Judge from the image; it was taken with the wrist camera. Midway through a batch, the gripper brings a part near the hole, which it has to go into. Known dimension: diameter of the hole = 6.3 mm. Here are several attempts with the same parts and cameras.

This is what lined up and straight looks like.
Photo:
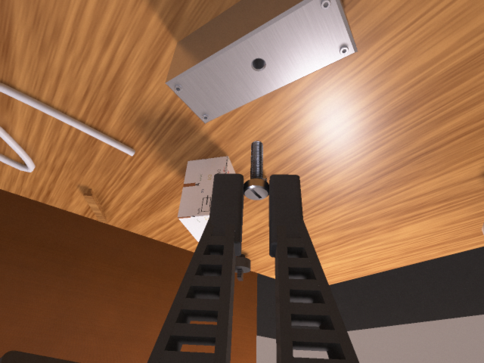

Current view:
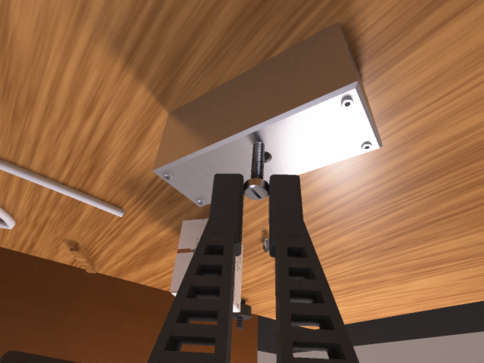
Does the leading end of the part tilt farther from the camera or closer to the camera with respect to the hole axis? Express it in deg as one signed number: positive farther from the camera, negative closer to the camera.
0
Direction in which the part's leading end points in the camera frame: [0.08, -0.79, 0.60]

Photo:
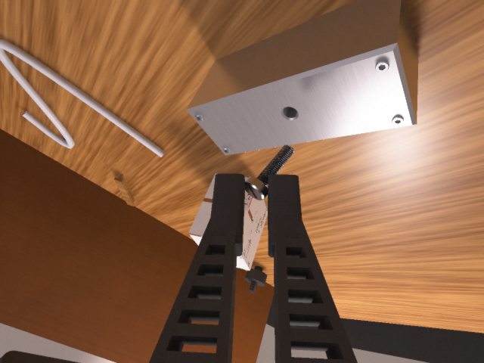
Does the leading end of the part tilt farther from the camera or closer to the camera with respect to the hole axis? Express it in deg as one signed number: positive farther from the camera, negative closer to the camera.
-5
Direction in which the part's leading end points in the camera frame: [0.61, -0.70, 0.37]

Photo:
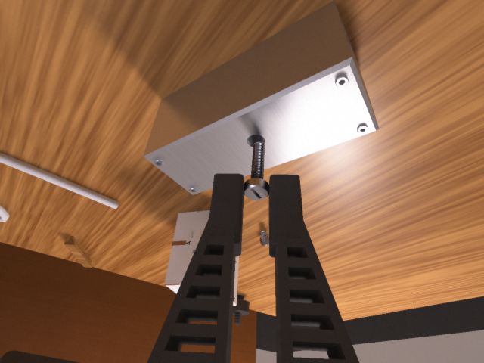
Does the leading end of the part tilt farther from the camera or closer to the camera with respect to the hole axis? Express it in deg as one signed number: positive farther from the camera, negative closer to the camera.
1
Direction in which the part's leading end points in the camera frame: [0.09, -0.79, 0.61]

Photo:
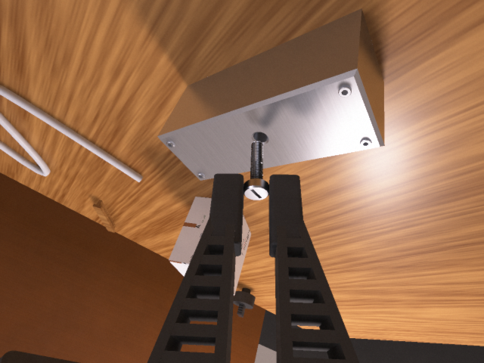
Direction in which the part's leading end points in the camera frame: [0.05, -0.81, 0.58]

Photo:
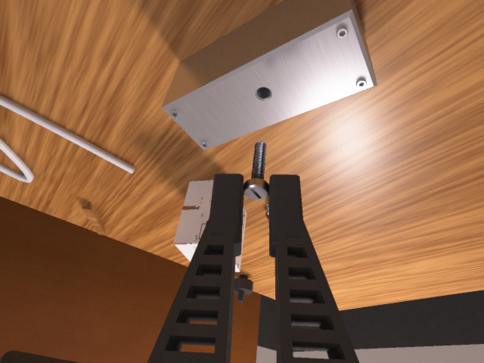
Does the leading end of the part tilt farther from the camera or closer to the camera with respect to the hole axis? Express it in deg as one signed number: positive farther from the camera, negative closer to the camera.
0
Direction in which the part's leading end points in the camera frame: [0.12, -0.80, 0.59]

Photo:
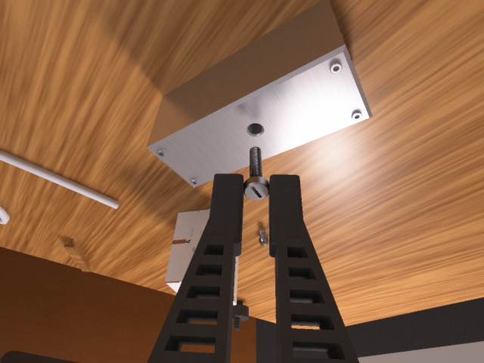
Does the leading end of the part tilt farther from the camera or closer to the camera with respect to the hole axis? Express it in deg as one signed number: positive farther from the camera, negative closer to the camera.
7
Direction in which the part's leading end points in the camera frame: [0.02, -0.69, 0.72]
